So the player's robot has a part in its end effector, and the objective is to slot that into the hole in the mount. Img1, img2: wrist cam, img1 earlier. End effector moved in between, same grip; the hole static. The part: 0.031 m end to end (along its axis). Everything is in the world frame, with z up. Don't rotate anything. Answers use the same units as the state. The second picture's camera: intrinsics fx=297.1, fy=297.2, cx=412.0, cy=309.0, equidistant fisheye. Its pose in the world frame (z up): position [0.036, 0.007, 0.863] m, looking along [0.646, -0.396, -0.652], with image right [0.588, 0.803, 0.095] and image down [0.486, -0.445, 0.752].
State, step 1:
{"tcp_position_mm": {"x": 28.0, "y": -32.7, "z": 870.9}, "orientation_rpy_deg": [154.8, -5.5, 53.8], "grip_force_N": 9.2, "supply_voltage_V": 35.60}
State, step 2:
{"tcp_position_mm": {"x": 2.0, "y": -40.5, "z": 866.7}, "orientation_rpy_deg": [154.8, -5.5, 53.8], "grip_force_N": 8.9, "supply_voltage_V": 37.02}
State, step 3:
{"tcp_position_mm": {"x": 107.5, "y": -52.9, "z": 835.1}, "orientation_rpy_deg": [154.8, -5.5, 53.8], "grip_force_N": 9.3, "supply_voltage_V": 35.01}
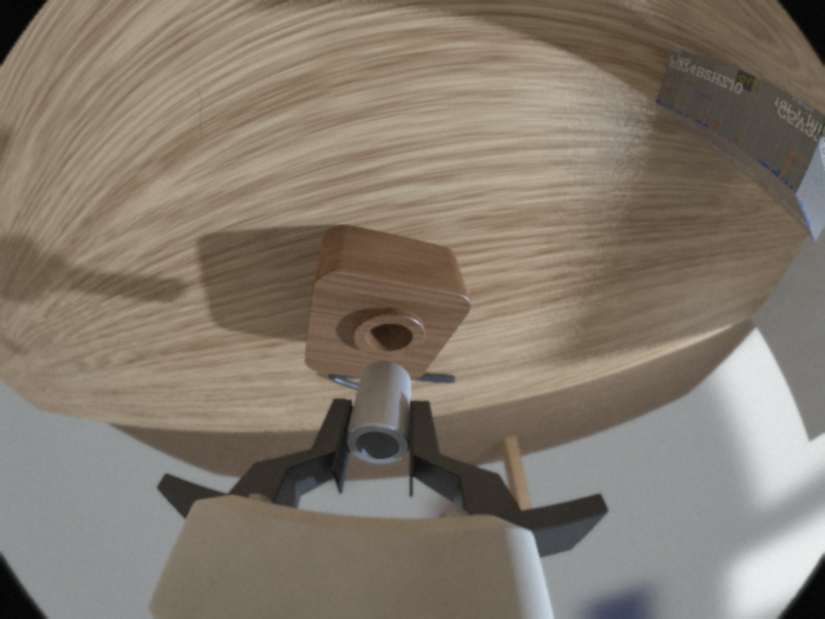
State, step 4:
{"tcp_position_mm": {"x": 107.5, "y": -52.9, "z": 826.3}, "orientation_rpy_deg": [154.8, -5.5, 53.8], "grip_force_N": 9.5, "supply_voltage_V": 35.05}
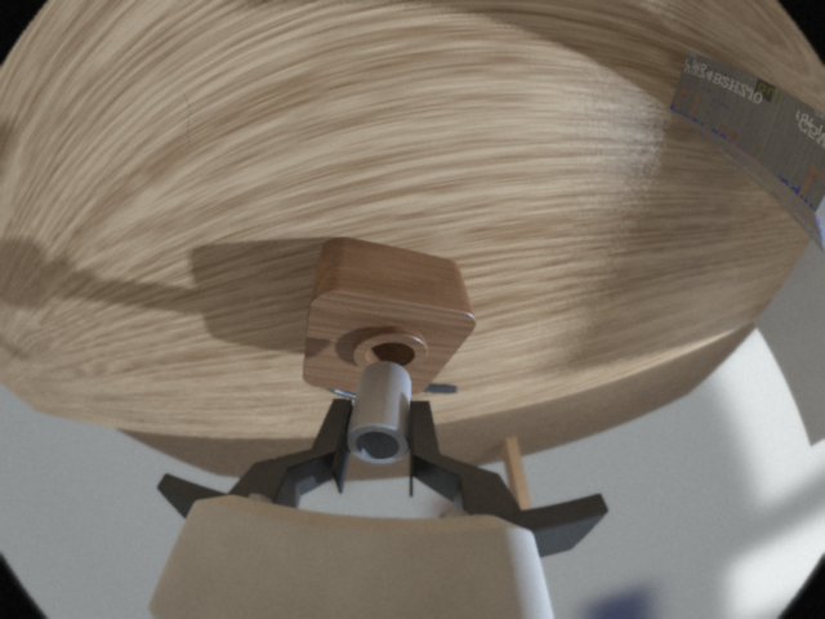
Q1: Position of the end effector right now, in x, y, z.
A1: {"x": 107.5, "y": -52.9, "z": 826.3}
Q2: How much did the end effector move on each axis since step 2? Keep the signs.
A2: {"x": 105.5, "y": -12.4, "z": -40.4}
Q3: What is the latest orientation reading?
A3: [154.8, -5.5, 53.8]
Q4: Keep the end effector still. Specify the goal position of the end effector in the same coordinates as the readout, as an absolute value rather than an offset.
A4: {"x": 107.5, "y": -52.9, "z": 826.3}
